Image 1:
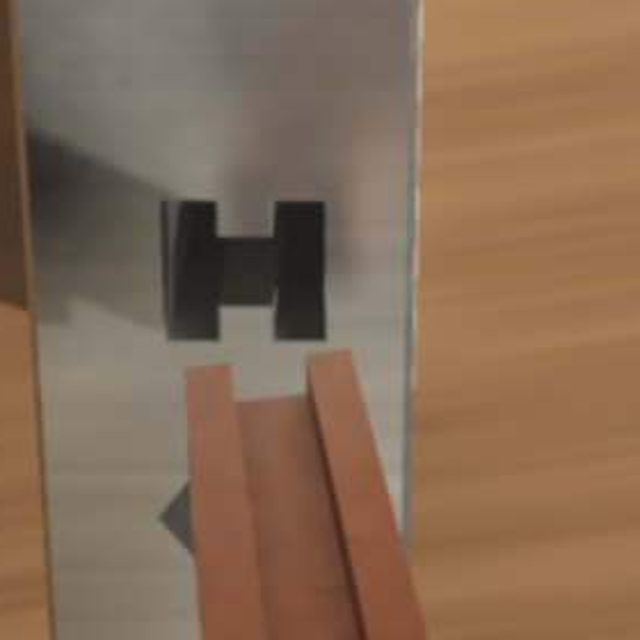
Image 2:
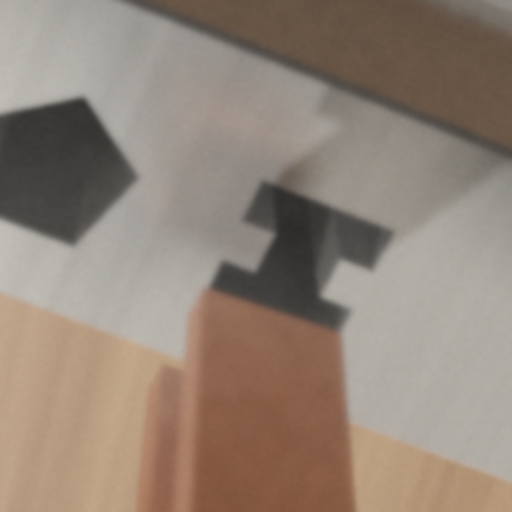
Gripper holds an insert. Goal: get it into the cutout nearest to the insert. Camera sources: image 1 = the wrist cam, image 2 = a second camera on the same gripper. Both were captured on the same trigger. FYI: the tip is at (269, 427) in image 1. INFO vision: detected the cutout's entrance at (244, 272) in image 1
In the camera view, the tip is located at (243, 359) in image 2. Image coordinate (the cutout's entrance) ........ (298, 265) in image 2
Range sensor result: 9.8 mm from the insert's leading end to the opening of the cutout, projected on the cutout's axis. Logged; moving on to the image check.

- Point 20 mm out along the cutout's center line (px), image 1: (210, 512)
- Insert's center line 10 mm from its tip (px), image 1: (291, 556)
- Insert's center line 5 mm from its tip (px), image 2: (242, 424)
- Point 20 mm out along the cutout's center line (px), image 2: (320, 465)
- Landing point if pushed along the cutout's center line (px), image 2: (240, 273)
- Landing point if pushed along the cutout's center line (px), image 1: (279, 320)
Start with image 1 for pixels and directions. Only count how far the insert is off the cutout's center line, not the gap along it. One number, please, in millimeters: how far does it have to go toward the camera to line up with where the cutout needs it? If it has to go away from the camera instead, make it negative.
+3.1 mm
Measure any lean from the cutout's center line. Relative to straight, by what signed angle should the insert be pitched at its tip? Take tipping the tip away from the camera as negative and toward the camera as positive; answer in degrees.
+4°
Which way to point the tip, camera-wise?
Toward the camera.
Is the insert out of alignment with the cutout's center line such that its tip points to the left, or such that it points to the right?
Left
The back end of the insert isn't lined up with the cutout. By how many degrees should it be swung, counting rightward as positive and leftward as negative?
-9°
